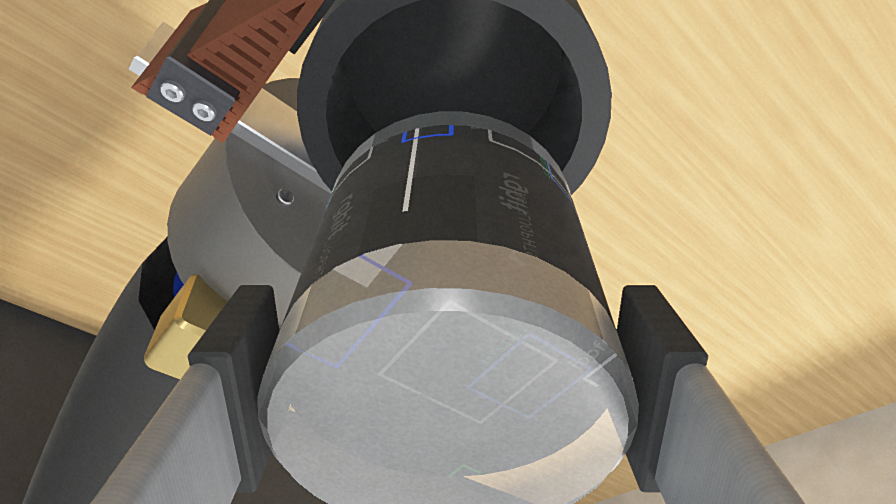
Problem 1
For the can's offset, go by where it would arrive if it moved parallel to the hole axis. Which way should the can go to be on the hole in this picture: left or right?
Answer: right

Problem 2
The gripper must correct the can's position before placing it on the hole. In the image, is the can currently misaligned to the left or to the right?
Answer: To the left

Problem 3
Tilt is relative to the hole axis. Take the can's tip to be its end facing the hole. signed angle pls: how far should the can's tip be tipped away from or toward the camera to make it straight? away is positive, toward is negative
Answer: -7°

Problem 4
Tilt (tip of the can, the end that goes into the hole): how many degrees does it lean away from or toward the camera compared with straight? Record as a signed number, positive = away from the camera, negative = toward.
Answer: 7°

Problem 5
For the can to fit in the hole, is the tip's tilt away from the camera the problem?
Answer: Yes

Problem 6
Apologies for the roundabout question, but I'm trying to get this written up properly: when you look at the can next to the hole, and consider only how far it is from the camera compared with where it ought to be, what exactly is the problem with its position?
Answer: It's too far from the camera

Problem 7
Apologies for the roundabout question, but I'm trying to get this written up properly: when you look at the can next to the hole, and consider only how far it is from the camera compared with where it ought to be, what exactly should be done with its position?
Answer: Move it closer to the camera

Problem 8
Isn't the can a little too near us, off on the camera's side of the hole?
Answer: No
